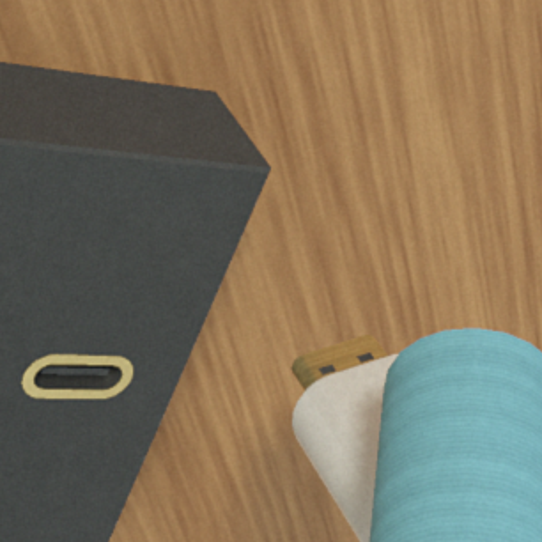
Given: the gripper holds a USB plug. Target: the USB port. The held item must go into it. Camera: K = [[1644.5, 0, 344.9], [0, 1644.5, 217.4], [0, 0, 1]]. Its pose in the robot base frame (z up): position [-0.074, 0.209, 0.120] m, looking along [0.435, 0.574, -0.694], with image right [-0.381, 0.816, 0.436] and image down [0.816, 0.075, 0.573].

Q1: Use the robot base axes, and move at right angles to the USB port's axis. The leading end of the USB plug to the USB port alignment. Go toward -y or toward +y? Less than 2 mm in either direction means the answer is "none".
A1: -y
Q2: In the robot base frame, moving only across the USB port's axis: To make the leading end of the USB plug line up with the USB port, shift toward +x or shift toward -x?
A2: +x
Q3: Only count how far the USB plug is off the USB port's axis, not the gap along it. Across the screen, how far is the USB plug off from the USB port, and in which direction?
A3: 20.8 mm to the right
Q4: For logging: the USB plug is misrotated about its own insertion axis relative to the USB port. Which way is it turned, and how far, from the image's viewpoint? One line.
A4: counterclockwise 26 degrees
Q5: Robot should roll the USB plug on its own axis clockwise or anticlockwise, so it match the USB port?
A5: clockwise
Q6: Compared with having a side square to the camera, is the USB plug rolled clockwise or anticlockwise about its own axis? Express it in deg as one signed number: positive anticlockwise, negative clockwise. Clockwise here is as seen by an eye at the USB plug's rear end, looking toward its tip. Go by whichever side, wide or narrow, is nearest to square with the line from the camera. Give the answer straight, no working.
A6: -23
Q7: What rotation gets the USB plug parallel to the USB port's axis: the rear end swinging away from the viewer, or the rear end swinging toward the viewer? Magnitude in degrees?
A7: 9 degrees away
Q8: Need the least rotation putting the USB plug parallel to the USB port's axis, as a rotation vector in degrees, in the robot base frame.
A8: [-6, 6, 0]
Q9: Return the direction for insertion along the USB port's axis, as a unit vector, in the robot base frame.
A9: [0.00, 0.00, -1.00]
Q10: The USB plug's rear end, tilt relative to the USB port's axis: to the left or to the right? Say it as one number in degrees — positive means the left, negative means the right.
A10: 0
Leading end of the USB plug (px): [333, 354]
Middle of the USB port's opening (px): [78, 376]
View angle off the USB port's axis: 46 degrees
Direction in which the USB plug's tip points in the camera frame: [-0.38, -0.47, 0.79]
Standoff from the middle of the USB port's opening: 10.8 mm
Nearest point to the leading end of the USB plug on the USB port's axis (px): [118, 456]
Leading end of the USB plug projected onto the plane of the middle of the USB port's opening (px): [284, 282]
